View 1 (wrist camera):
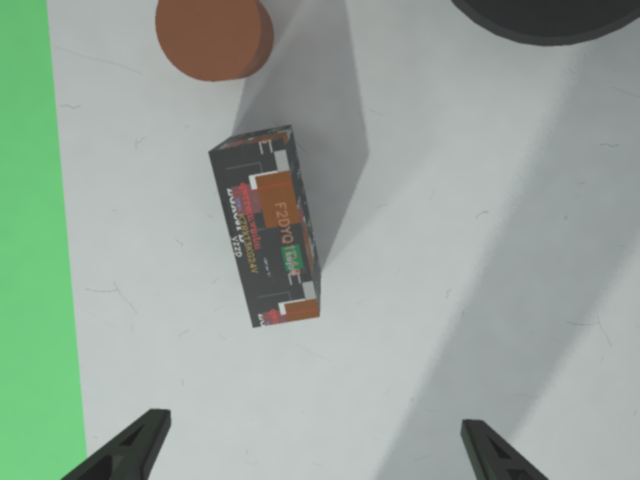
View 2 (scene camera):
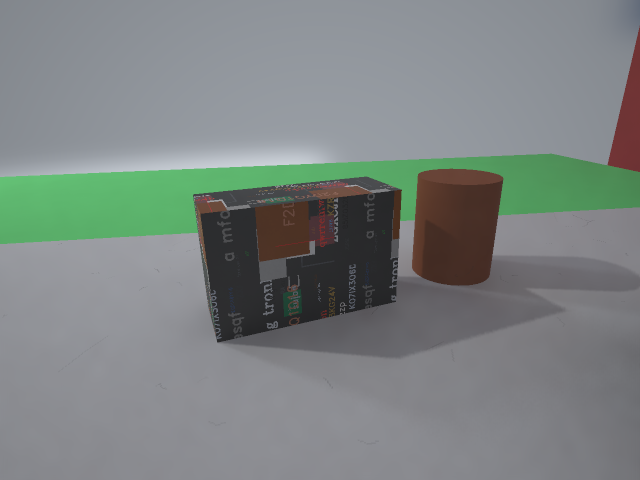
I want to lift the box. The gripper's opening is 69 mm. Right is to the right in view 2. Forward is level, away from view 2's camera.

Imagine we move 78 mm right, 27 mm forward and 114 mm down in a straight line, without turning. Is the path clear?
No.
